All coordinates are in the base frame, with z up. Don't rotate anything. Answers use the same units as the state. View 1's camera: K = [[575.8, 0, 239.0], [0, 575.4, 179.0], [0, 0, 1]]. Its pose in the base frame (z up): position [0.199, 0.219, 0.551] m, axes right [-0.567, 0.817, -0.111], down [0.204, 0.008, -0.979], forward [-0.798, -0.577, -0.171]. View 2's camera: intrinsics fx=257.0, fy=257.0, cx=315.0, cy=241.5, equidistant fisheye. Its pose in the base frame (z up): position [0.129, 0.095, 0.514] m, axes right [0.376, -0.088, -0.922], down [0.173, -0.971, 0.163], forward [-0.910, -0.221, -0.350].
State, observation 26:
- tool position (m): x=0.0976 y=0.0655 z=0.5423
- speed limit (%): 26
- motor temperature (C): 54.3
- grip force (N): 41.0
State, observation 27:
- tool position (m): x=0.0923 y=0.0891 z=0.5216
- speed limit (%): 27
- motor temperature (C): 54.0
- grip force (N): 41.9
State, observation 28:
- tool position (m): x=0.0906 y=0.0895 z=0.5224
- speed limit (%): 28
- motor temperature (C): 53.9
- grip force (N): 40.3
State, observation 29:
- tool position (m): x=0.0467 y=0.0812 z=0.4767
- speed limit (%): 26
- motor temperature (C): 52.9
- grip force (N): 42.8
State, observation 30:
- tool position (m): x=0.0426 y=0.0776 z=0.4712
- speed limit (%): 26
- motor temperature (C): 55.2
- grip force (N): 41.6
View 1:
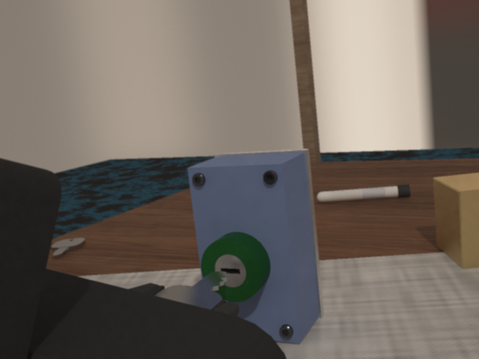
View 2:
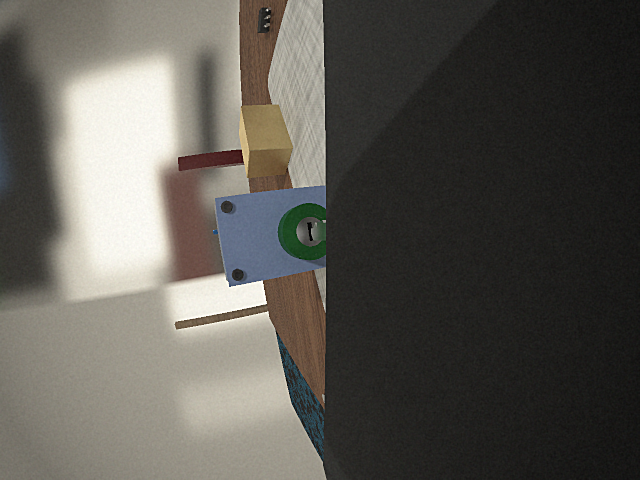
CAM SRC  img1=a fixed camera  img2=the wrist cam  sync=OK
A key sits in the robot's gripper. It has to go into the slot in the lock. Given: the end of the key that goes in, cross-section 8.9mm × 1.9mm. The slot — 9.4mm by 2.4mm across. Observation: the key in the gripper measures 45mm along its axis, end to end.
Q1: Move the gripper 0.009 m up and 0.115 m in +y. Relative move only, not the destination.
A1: x=0.0000 y=0.1150 z=0.0090

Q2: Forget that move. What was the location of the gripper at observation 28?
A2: x=0.0906 y=0.0895 z=0.5224

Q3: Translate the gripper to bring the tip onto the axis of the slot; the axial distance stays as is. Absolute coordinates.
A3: x=0.0426 y=0.0776 z=0.4702
